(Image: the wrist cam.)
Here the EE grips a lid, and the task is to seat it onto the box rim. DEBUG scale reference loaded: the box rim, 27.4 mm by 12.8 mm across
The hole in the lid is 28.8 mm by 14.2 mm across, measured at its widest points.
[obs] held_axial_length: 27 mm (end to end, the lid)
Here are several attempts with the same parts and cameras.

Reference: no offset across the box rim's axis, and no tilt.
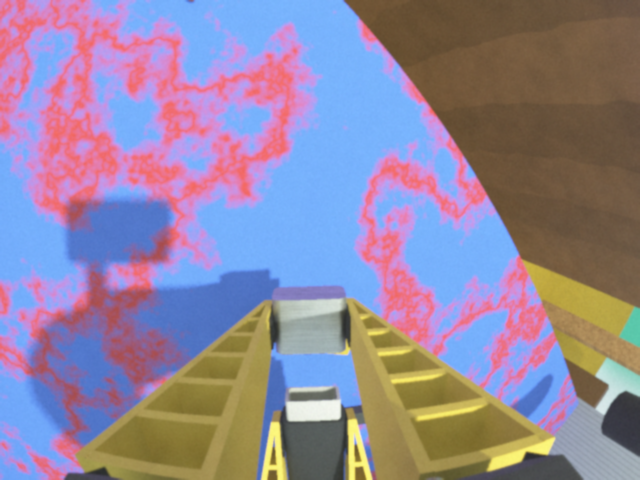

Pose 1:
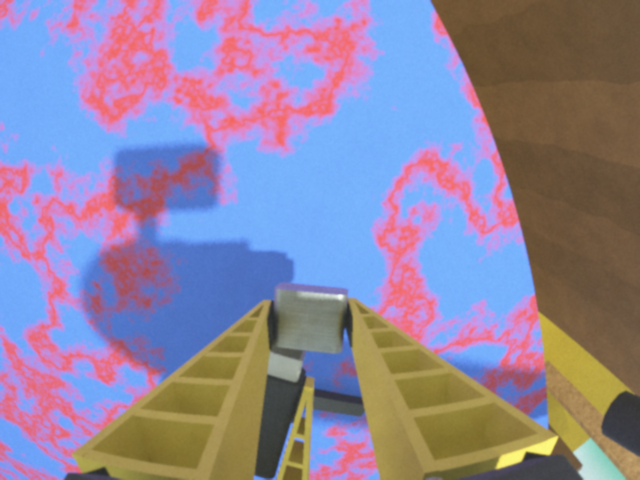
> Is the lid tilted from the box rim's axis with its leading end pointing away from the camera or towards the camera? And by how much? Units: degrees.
10.3 deg towards
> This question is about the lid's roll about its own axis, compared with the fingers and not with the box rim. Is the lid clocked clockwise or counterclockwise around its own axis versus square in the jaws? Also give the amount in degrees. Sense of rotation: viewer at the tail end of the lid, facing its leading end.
8.2 deg clockwise
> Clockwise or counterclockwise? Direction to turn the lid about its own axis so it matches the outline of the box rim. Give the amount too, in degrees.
1.1 deg counterclockwise

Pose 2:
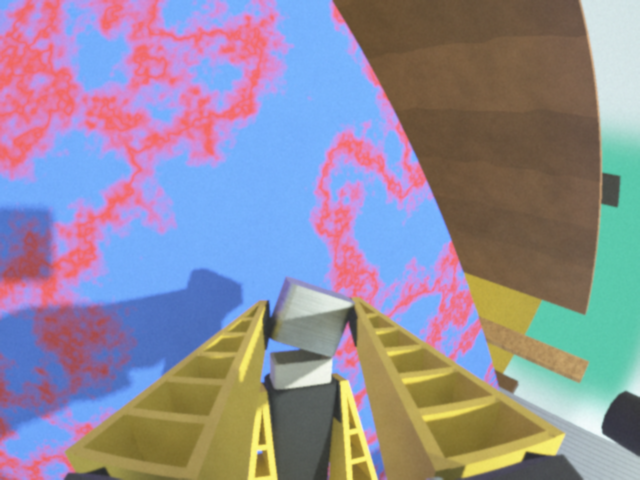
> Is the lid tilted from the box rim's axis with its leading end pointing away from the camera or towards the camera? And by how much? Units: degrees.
8.5 deg towards
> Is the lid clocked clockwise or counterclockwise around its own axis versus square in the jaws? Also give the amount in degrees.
10.4 deg counterclockwise
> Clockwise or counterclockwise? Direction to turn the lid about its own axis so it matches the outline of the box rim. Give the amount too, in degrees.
8.2 deg counterclockwise

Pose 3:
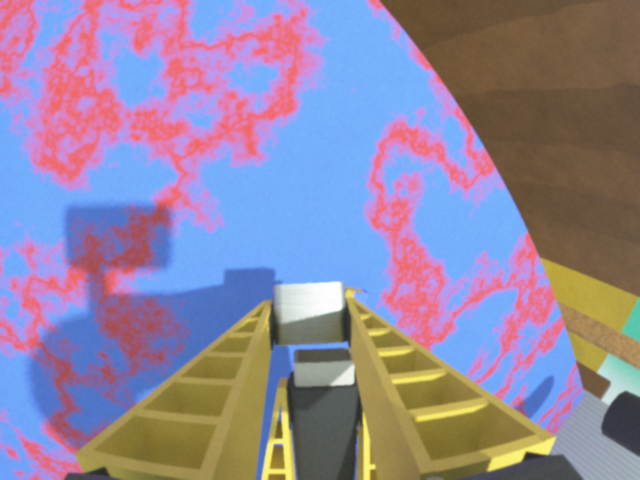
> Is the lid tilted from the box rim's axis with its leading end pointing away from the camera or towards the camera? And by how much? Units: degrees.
19.9 deg towards
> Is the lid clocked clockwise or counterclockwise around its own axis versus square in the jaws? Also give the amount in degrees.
3.3 deg counterclockwise
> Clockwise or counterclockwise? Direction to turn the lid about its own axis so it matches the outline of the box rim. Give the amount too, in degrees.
3.4 deg clockwise

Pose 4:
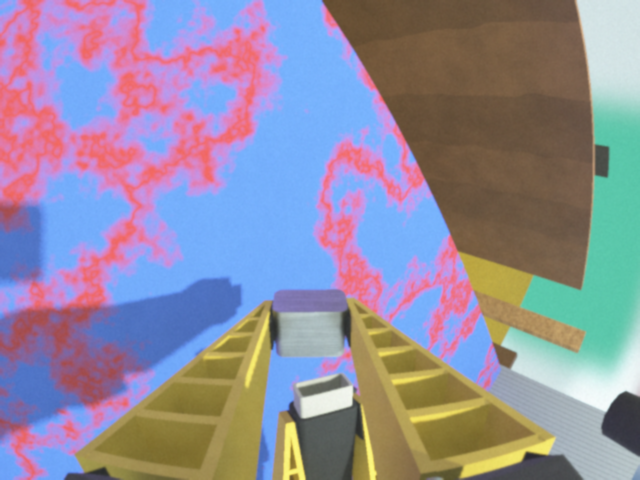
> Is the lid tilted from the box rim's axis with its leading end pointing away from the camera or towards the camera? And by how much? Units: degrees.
11.6 deg away
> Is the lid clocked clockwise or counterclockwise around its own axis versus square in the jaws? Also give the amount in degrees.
0.2 deg clockwise
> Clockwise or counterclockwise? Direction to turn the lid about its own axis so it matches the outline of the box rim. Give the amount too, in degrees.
18.8 deg counterclockwise

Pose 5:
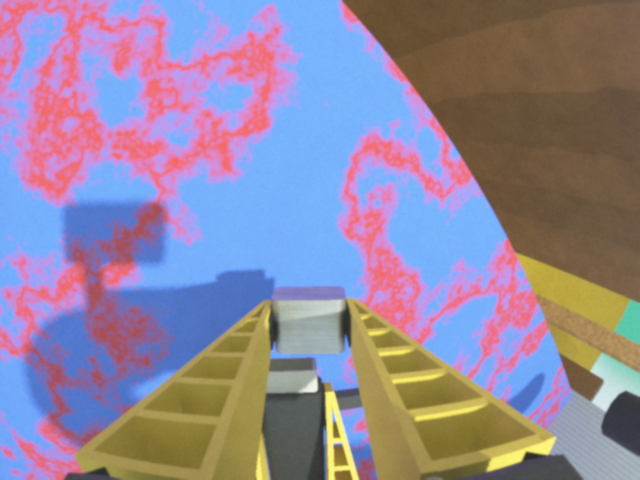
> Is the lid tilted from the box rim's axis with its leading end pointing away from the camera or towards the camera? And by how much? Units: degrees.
0.0 deg
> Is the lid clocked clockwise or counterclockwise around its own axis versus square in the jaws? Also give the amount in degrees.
4.0 deg clockwise
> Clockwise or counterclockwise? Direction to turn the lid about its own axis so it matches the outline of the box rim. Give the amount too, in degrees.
4.9 deg counterclockwise
